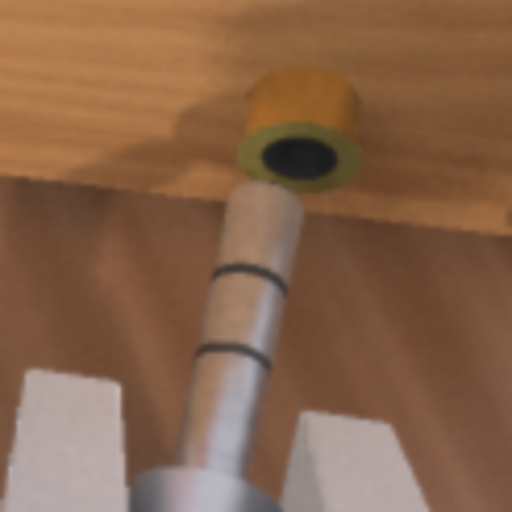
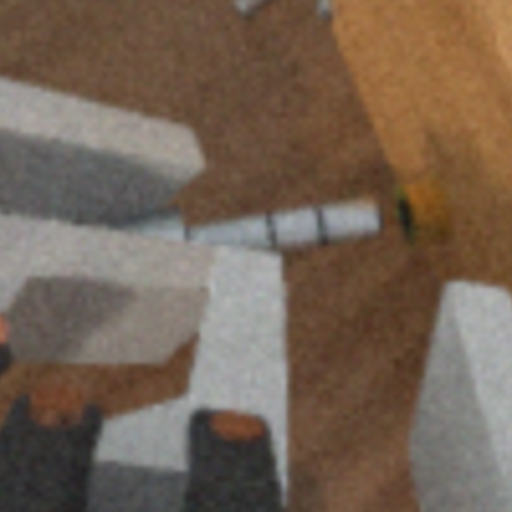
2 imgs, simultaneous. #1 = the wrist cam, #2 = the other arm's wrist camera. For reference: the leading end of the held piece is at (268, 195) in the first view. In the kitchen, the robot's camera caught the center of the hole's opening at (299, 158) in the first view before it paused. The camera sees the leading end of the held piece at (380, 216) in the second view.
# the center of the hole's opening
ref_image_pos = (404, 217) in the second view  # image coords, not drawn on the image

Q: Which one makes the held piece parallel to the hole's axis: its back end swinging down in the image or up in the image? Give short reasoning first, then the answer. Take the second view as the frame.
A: Tip at (380, 216)
20 mm back along its center line: (250, 237)
If it were straight, that would be at (254, 250)
The difference has a component of 13.7 px up in the image
At about 6.66 px/mm, that's 13.7 / 6.66 = 2.1 mm
Its back end leans asin(2.1 / 20) = 6° that way, so its tip points down in the image
Answer: Down
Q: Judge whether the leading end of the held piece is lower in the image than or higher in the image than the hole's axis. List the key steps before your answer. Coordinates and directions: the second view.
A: Tip at (380, 216), hole at (404, 217)
Gap along the axis ≈ 3.1 mm
Pushed straight in, it lands at (399, 211)
Its miss has a component of 7.7 px up in the image
Scale that way ≈ 6.62 px/mm
Offset = 7.7 / 6.62 = 1.2 mm
Answer: Higher
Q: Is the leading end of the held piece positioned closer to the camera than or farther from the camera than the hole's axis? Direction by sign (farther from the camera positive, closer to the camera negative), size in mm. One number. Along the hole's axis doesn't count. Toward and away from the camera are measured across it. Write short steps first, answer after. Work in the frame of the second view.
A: The second view: tip at (380, 216), hole at (404, 217)
The first view: tip at (268, 195), hole at (299, 158)
Let g be the gap along the axis, d the offset away from the second view's camera, and s the offset downward in the second view
s ≈ -1.2 mm
In the second view it looks 3.5 mm out along the axis: 0.97 g + 0.23 d = 3.5
In the first view it looks -2.4 mm across the axis (right is positive): -0.62 d + 0.79 s = -2.4
Solving: g = 3.1 mm, d = 2.3 mm
Answer: +2.3
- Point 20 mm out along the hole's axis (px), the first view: (285, 367)
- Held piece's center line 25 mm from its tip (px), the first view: (214, 453)
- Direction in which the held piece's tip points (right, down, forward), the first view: [0.20, -0.88, 0.43]
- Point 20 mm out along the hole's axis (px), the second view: (278, 252)
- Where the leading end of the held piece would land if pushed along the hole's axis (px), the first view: (270, 165)
